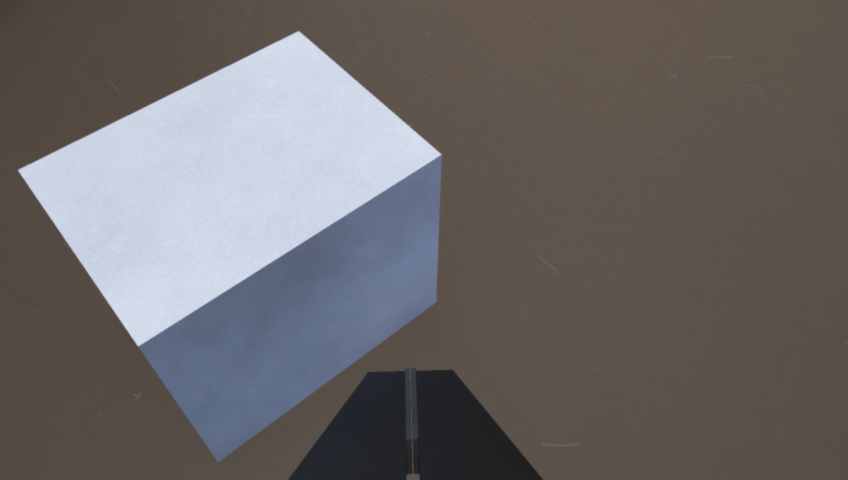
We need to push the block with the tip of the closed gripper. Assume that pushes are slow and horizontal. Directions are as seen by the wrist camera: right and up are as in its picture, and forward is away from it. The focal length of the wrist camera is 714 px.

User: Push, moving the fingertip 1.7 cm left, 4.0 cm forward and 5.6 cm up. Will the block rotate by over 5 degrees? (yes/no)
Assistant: yes

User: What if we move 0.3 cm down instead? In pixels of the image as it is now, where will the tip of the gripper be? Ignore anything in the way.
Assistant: (410, 399)

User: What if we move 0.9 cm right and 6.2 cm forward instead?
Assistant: (443, 341)

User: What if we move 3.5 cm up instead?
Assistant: (410, 218)

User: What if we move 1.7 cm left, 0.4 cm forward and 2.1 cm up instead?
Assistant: (330, 285)

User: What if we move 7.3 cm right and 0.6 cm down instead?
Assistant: (757, 411)

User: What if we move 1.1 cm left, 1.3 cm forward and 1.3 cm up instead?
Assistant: (362, 317)

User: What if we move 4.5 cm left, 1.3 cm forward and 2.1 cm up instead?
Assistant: (217, 281)
